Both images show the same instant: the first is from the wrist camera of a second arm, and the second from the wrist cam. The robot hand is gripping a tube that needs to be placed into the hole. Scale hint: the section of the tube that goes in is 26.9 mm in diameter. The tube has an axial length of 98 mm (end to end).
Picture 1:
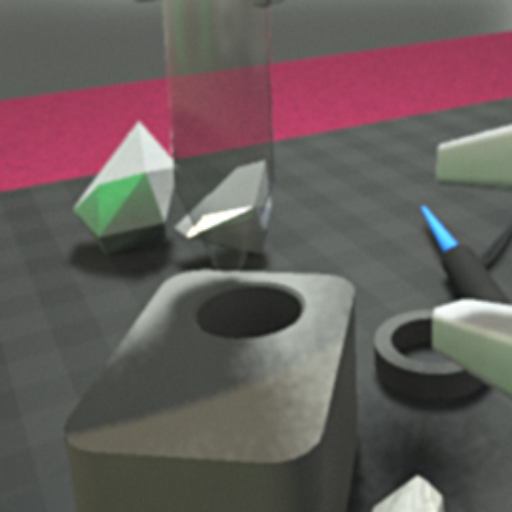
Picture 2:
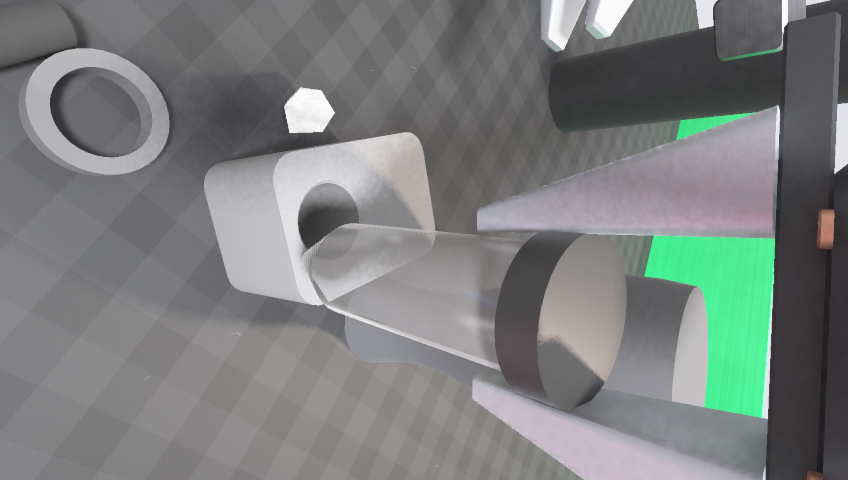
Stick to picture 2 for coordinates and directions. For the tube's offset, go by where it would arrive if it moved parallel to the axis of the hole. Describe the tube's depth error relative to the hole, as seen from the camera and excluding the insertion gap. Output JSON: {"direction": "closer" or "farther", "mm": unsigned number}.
{"direction": "closer", "mm": 11.0}
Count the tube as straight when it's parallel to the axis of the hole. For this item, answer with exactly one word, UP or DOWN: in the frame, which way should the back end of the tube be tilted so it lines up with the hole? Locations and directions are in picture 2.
UP
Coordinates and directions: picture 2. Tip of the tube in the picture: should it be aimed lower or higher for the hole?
lower
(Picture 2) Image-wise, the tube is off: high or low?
Low
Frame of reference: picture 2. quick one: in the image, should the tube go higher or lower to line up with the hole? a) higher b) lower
a
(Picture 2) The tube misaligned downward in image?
Yes
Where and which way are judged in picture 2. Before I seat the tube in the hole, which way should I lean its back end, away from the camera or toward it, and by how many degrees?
Away from the camera, by 7 degrees.
